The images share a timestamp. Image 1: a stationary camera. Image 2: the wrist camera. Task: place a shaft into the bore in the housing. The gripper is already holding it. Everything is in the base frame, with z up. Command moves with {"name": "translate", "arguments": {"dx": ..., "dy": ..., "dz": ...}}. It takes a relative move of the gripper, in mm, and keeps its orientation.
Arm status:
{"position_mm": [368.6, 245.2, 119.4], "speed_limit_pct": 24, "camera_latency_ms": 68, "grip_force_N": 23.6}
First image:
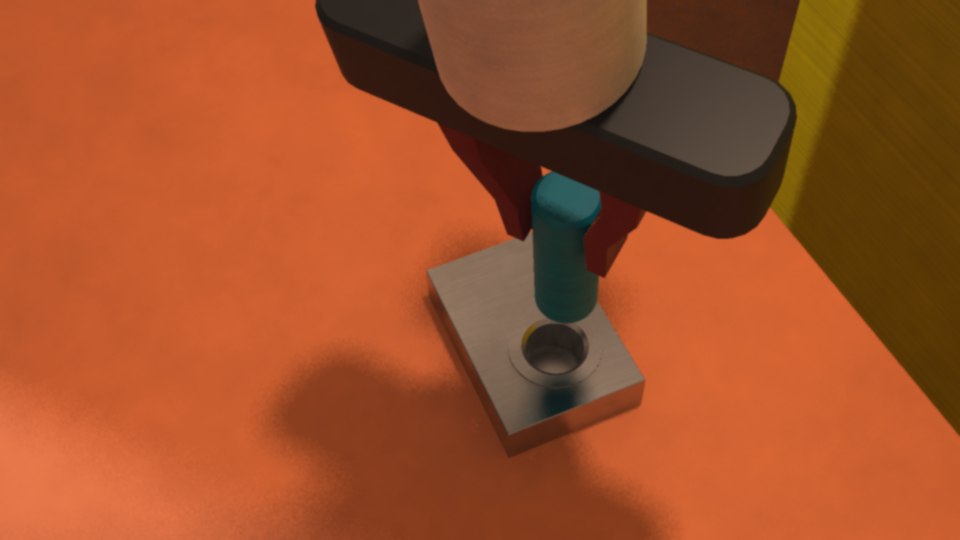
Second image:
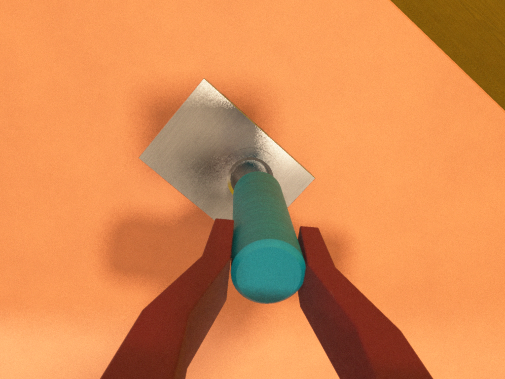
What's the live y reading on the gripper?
245.2
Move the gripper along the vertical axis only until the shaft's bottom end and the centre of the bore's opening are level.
{"name": "translate", "arguments": {"dx": 0.0, "dy": 0.0, "dz": -40.5}}
